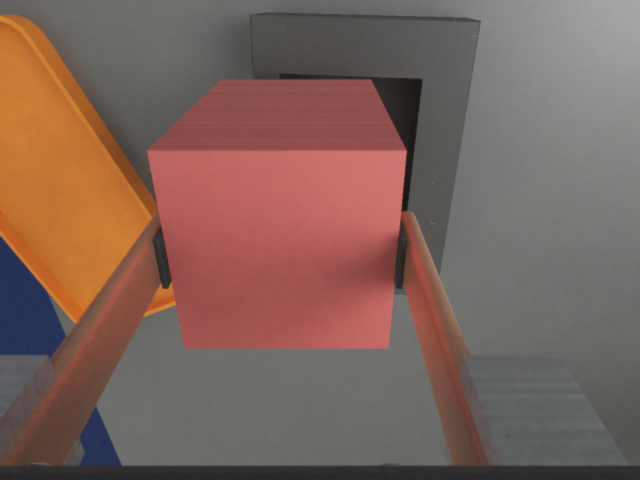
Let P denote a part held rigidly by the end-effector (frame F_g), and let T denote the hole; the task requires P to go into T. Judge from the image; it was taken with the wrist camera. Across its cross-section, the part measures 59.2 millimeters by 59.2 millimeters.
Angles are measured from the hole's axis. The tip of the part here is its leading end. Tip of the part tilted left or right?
Left
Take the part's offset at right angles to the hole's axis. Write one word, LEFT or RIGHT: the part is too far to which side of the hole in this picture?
LEFT
